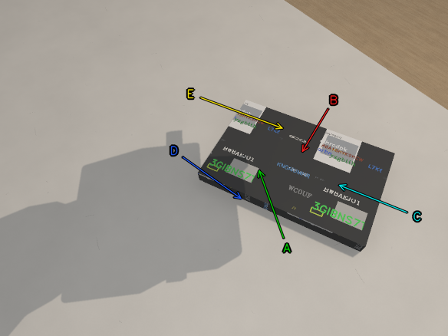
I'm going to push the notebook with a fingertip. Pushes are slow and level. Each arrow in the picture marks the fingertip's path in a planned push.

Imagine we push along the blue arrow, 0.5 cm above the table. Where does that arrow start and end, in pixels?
From (182, 157) to (240, 198)

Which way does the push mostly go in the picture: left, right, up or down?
right

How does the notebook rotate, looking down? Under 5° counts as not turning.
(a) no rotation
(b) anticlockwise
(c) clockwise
b
